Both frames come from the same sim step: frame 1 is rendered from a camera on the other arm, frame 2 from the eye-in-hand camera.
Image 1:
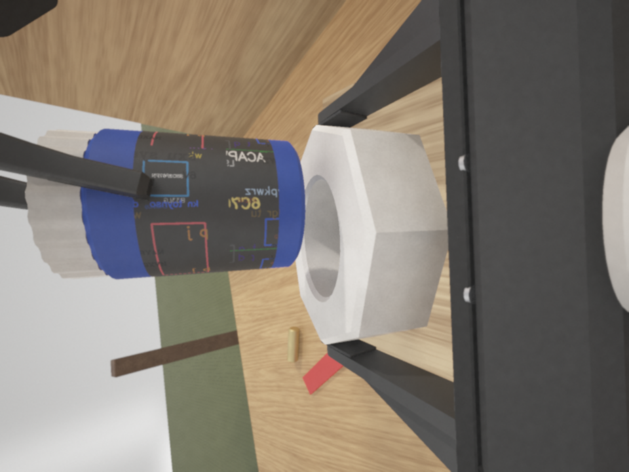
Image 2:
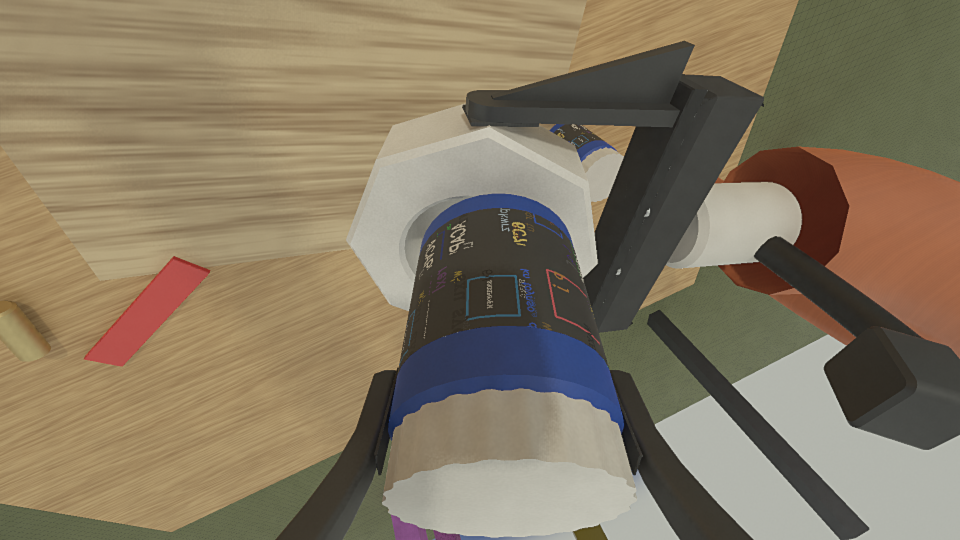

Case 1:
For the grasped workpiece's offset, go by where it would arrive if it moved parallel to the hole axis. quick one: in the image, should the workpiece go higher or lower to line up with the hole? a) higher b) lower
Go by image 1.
b
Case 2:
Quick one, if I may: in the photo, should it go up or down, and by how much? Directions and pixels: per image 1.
Down, 15 mm
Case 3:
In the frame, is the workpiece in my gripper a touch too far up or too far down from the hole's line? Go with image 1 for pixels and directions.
up
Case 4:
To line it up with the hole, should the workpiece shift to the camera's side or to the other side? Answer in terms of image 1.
the other side
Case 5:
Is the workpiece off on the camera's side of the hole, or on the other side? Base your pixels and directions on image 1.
the camera's side
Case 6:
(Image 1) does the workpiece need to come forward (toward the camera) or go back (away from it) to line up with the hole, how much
back, 7 mm
